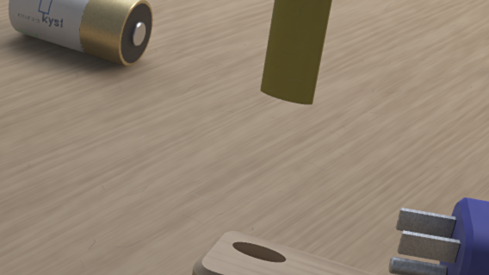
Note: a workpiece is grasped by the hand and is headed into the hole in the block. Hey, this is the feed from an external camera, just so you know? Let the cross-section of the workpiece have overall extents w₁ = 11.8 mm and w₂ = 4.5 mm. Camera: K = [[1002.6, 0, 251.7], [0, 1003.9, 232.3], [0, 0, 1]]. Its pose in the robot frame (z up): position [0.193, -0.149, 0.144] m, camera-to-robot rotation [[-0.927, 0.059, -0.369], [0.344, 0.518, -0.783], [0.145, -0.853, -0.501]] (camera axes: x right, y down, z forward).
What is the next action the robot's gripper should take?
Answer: It's lined up and straight, so push it straight in.
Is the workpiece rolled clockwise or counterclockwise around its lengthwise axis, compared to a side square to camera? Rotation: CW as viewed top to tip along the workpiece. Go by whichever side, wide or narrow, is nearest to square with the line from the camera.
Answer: Clockwise
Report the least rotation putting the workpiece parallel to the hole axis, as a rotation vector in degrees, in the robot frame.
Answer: [0, 0, 0]
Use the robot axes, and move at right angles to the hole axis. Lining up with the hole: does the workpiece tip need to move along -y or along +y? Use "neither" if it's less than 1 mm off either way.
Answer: neither
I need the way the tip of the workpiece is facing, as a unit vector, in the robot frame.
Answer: [-0.01, -0.01, -1.00]
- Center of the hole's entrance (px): (259, 252)
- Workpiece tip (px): (286, 96)
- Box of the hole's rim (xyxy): [232, 241, 286, 262]
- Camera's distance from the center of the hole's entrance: 23.1 cm
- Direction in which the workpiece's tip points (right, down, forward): [-0.14, 0.85, 0.51]
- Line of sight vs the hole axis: 58.9 degrees
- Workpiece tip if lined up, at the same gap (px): (286, 96)
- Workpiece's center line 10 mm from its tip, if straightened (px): (294, 51)
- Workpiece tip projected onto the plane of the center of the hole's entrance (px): (259, 252)
